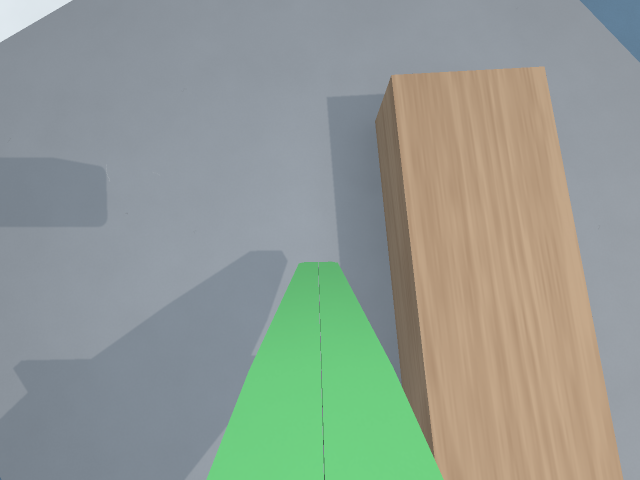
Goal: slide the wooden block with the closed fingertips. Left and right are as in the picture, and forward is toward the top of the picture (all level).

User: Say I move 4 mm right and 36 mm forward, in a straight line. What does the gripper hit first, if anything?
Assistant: Nothing

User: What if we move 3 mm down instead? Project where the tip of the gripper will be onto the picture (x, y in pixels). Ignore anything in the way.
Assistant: (318, 266)

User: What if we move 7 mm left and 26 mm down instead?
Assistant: (302, 270)

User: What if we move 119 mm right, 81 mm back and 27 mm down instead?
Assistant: (590, 456)

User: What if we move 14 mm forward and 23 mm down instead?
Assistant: (317, 240)
